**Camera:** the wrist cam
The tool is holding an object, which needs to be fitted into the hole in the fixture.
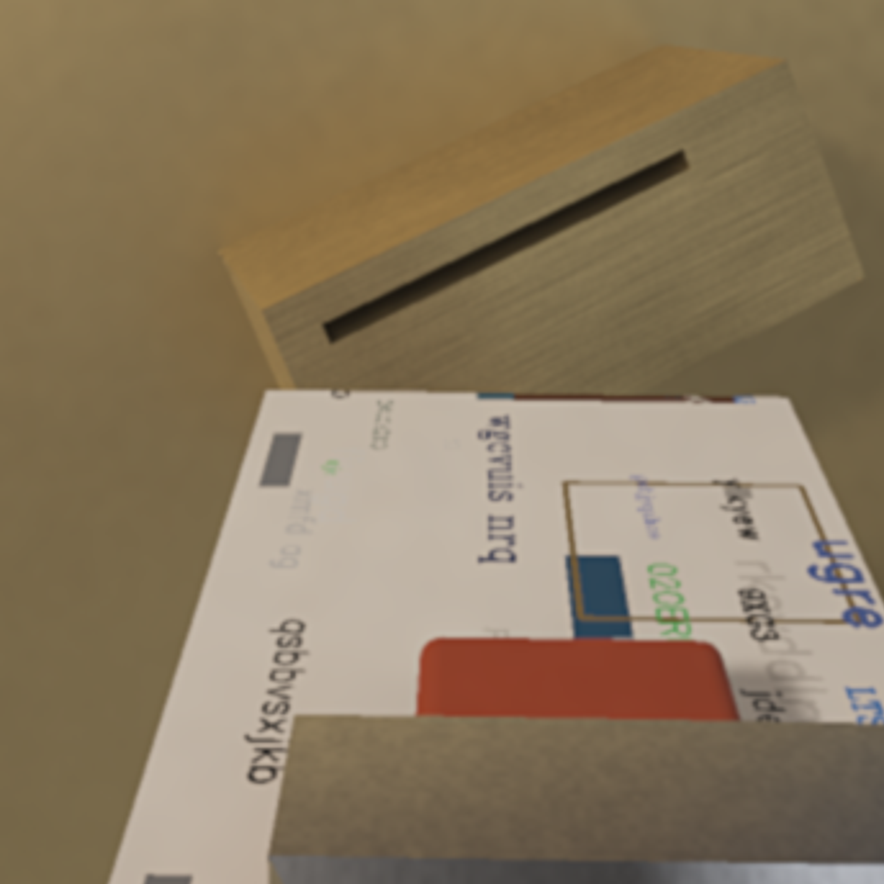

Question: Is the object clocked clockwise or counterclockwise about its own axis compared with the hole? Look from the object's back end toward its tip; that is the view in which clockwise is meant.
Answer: Clockwise
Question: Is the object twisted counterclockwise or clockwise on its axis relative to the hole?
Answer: Clockwise
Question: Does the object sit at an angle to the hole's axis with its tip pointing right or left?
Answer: Right
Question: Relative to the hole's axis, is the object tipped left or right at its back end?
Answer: Left
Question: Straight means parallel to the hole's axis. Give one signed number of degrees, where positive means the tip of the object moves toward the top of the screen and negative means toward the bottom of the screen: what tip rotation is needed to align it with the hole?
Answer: -9
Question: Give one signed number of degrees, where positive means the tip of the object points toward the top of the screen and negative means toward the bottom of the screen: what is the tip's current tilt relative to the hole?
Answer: 9
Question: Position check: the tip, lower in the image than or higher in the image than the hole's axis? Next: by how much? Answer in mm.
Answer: Lower, 6.7 mm
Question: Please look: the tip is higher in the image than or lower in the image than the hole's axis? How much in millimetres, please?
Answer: Lower, 6.7 mm
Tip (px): (526, 397)
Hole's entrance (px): (512, 243)
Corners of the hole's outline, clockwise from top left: (321, 323), (682, 148), (690, 168), (330, 344)
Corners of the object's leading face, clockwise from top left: (280, 389), (773, 396), (773, 404), (280, 397)
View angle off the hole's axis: 21°
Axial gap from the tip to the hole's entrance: 48.1 mm
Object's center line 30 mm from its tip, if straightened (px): (641, 494)
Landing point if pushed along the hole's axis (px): (410, 298)
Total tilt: 19°
